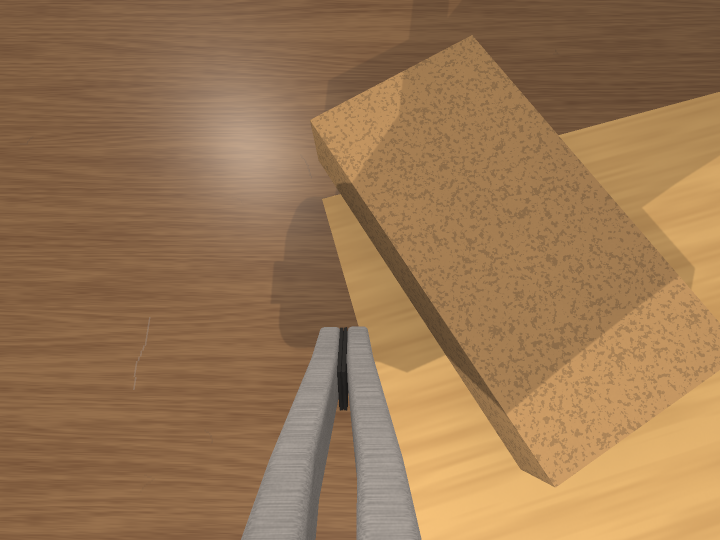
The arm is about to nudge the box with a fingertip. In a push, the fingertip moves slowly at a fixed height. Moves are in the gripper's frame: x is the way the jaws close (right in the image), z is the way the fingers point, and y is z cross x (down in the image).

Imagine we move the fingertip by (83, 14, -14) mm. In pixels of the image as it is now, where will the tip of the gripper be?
(538, 388)

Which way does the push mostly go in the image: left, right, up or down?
right

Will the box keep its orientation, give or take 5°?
No
